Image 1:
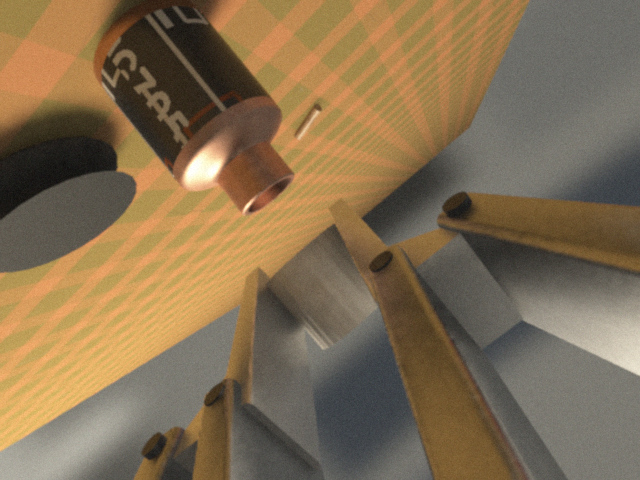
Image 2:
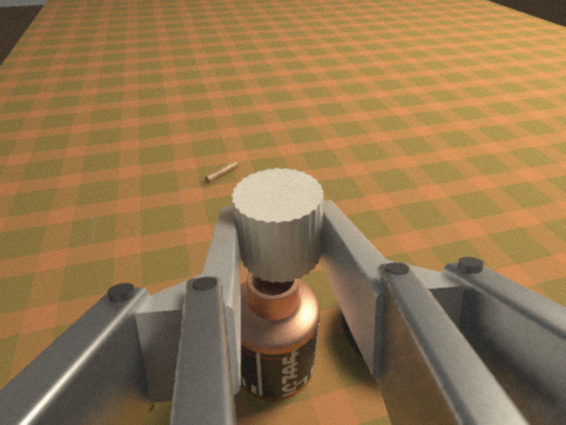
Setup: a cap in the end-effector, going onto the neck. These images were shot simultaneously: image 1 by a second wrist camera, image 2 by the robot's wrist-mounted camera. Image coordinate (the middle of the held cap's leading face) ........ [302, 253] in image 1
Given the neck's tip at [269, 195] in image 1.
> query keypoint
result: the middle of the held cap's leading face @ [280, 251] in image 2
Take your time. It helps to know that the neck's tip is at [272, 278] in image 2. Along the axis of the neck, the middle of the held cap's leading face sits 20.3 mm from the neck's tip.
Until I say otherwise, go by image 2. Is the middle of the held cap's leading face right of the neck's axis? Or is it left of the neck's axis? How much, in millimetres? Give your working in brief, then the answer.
Leading end at [280, 251], neck at [272, 278]
Gap along the axis ≈ 20.3 mm
Pushed straight on, it lands at [280, 291]
Its miss has a component of 7.8 px right
Scale that way ≈ 2.67 px/mm
Offset = 7.8 / 2.67 = 2.9 mm
So: right, 2.9 mm
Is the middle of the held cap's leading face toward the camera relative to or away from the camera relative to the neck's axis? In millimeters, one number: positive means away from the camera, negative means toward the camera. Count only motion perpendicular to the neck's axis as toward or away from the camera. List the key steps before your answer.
Image 2: leading end at [280, 251], neck at [272, 278]
Image 1: leading end at [302, 253], neck at [269, 195]
Let g be the gap along the axis, d the offset away from image 2's camera, and s the offset to the right in image 2
s ≈ 2.9 mm
In image 2 it looks 8.8 mm out along the axis: 0.66 g + 0.75 d - 0.01 s = 8.8
In image 1 it looks 18.6 mm out along the axis: 0.98 g + 0.21 d + 0.01 s = 18.6
Solving: g = 20.2 mm, d = -6.0 mm
So: -6.0
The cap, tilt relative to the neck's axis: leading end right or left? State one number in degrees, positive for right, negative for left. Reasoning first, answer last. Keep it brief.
Leading end at [280, 251]
20 mm back along its center line: [278, 204]
If it were straight, that would be at [280, 204]
The difference has a component of 2.8 px left
At about 3.29 px/mm, that's 2.8 / 3.29 = 0.9 mm
Its rear end leans asin(0.9 / 20) = 3° that way, so its leading end points right
So: 3
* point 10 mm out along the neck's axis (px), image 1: [290, 220]
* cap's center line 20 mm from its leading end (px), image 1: [347, 305]
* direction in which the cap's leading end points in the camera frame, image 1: [-0.66, -0.75, 0.04]
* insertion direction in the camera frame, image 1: [-0.63, -0.78, 0.05]
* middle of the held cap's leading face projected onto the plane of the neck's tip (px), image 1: [258, 199]
